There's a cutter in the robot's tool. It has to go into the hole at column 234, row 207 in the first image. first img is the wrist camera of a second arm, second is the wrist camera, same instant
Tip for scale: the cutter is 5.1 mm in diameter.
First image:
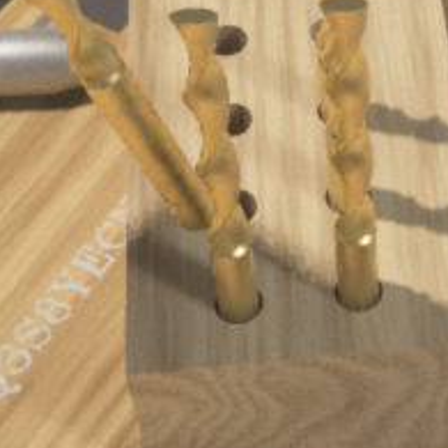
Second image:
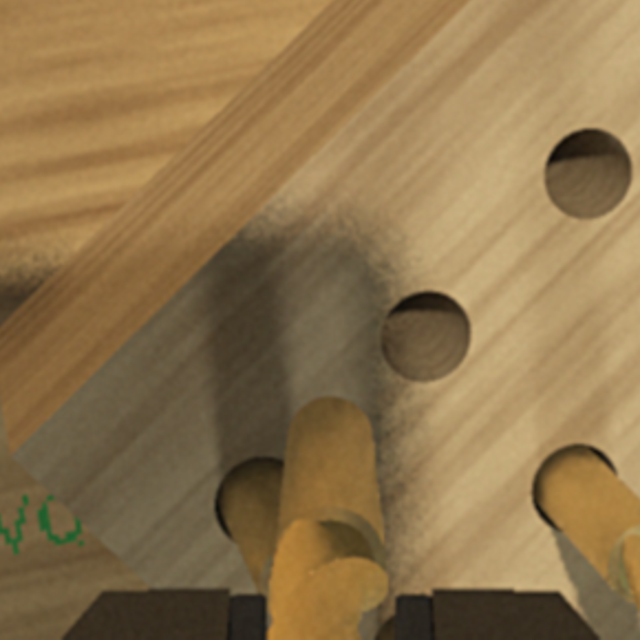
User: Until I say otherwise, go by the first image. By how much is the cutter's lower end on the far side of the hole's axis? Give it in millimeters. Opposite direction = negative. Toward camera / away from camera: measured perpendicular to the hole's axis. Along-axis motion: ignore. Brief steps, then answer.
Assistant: The first image: leading end at (200, 215), hole at (234, 207)
The second image: leading end at (330, 437), hole at (426, 336)
Let g be the gap along the axis, d the offset away from the first image's camera, and s the offset to the right in the first image
s ≈ -4.5 mm
In the first image it looks -0.4 mm out along the axis: 0.6 g + 0.8 d + 0.01 s = -0.4
In the second image it looks -8.4 mm across the axis (right is positive): 0.99 d + 0.12 s = -8.4
Solving: g = 10.0 mm, d = -7.9 mm
=> -7.9
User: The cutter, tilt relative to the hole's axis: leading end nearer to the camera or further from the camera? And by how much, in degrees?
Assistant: 2 degrees further
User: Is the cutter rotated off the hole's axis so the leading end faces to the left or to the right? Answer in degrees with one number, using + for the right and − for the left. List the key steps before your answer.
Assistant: Leading end at (200, 215)
30 mm back along its center line: (105, 76)
If it were straight, that would be at (171, 54)
The difference has a component of 68.4 px to the left
At about 9.26 px/mm, that's 68.4 / 9.26 = 7.4 mm
Its back end leans asin(7.4 / 30) = 14° that way, so its leading end points to the right
=> 14
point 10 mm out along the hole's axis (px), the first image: (227, 160)
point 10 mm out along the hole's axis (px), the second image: (467, 380)
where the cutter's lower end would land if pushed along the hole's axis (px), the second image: (298, 389)
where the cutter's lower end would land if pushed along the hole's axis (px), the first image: (208, 261)
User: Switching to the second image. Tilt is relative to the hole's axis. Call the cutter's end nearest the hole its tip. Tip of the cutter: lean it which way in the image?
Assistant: Left
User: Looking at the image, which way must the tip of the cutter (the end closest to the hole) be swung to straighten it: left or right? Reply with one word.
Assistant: left
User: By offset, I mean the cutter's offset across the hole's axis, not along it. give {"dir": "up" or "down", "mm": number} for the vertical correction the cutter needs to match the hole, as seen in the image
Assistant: {"dir": "up", "mm": 3.1}
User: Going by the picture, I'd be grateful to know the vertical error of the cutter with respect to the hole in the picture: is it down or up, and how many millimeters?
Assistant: Down, 3.1 mm
